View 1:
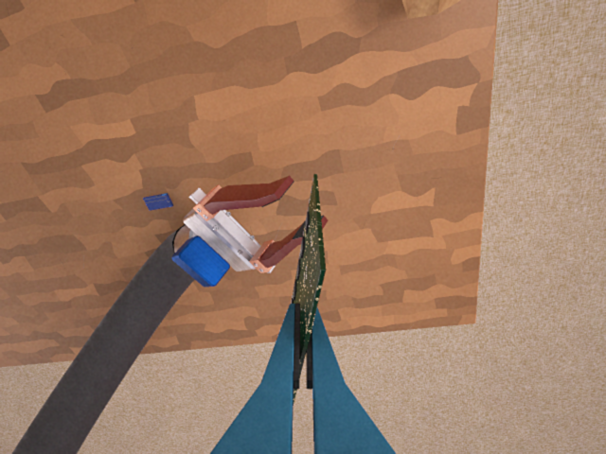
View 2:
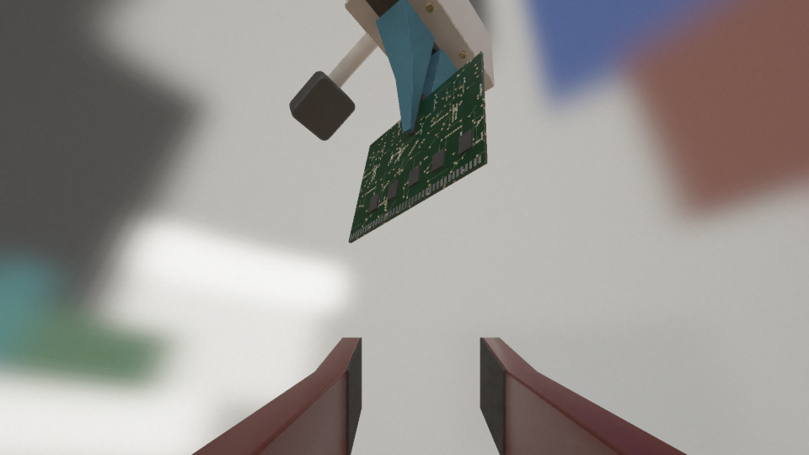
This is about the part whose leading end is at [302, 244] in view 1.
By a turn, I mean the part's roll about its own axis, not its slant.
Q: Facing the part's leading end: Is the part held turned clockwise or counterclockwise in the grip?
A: Counterclockwise
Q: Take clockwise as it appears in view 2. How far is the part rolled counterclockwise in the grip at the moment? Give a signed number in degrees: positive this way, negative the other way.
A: 8
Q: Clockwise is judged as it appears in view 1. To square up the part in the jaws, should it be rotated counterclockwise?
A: Yes
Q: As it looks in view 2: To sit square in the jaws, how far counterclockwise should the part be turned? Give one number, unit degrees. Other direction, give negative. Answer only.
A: -8
